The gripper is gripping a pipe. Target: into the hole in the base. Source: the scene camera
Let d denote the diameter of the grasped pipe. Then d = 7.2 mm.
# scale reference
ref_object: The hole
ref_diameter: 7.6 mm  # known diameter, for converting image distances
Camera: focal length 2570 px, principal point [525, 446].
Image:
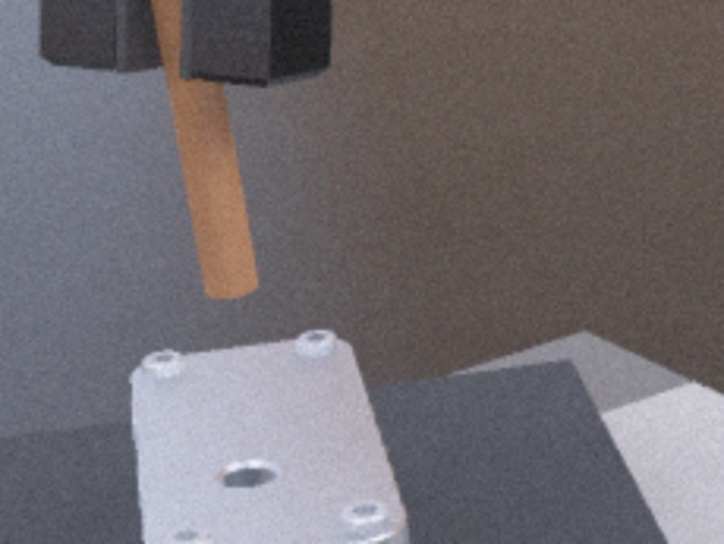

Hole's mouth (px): [247, 474]
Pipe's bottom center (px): [231, 287]
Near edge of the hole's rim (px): [249, 485]
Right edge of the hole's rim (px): [275, 470]
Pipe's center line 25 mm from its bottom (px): [200, 112]
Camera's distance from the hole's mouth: 35.6 cm
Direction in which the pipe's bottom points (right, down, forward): [0.11, 0.88, 0.46]

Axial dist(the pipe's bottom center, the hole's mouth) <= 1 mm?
No
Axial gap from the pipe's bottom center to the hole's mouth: 26.4 mm
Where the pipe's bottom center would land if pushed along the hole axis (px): [255, 465]

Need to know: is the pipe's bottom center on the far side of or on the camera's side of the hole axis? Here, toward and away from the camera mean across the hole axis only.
Far side

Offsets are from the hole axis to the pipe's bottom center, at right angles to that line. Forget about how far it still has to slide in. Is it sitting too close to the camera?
No

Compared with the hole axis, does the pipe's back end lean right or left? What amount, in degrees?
Left, 2°

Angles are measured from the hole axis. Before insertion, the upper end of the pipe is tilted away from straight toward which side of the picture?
Left

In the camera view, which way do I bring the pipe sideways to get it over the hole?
To the left

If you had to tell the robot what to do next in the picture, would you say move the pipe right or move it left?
I'd say move it left.
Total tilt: 4°
